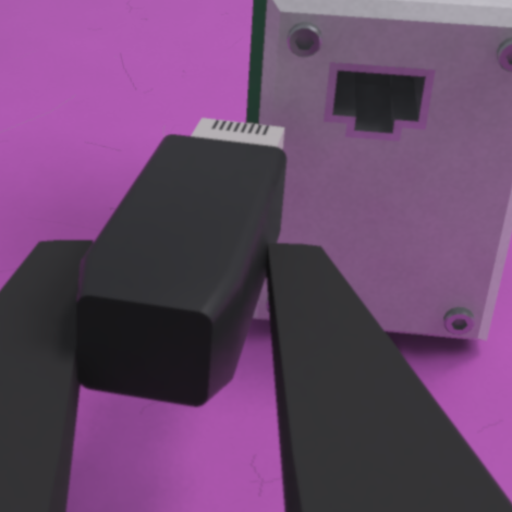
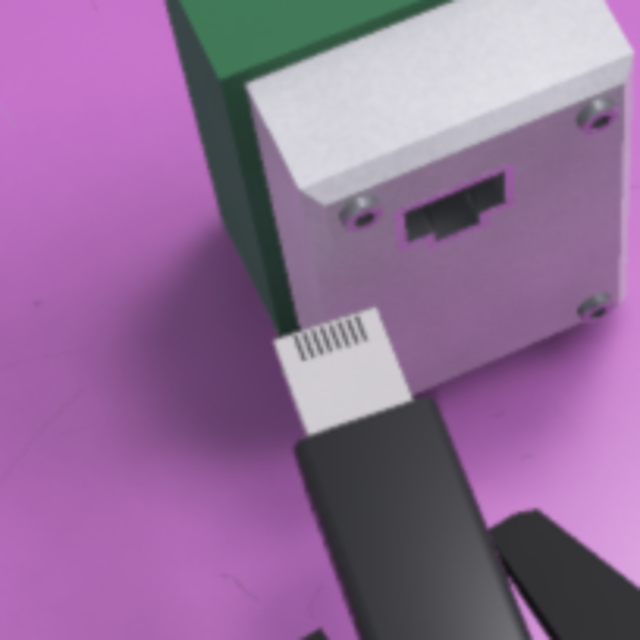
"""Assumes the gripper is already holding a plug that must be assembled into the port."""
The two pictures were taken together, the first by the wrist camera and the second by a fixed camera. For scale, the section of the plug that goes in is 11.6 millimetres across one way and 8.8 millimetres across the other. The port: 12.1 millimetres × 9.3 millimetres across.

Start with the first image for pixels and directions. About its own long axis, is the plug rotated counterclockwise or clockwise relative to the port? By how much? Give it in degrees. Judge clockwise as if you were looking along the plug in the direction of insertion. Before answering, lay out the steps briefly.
Across its leading end, its midline runs from (201, 139) to (282, 149)
Matched to the port, that would run from (201, 139) to (282, 149)
So it's rolled about 0°
=> 0°

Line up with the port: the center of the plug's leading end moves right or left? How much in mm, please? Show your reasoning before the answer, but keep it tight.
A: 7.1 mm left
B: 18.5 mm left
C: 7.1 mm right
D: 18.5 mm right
Leading end at (241, 144), port at (378, 96)
Gap along the axis ≈ 5.9 mm
Pushed straight in, it lands at (245, 124)
Its miss has a component of 131.4 px left
Scale that way ≈ 7.09 px/mm
Offset = 131.4 / 7.09 = 18.5 mm
=> D

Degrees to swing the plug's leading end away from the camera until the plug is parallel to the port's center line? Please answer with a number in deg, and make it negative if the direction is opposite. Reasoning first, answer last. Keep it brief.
Leading end at (241, 144)
50 mm back along its center line: (155, 324)
If it were straight, that would be at (202, 389)
The difference has a component of 56.3 px towards the camera
At about 7.59 px/mm, that's 56.3 / 7.59 = 7.4 mm
Its back end leans asin(7.4 / 50) = 9° that way, so its leading end points away from the camera
=> -9

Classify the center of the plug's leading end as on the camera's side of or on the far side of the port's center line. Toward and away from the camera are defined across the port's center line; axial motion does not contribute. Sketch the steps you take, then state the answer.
The first image: leading end at (241, 144), port at (378, 96)
The second image: leading end at (328, 339), port at (455, 207)
Let g be the gap along the axis, d the offset away from the first image's camera, and s the offset to the right in the first image
s ≈ -18.5 mm
In the first image it looks 5.3 mm out along the axis: 0.46 g + 0.88 d + 0.12 s = 5.3
In the second image it looks 6.4 mm out along the axis: 0.89 g + 0.45 d + 0.07 s = 6.4
Solving: g = 5.9 mm, d = 5.5 mm
=> Far side

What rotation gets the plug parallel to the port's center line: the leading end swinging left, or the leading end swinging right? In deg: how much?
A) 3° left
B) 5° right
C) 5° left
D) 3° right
C

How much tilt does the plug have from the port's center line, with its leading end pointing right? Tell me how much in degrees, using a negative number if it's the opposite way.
5

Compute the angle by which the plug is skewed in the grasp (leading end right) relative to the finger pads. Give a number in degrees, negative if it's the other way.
12
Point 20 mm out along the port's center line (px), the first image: (382, 170)
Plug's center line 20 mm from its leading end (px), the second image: (384, 483)
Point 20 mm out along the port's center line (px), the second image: (533, 354)
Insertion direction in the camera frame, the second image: [-0.45, -0.82, 0.34]
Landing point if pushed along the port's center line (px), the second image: (307, 296)
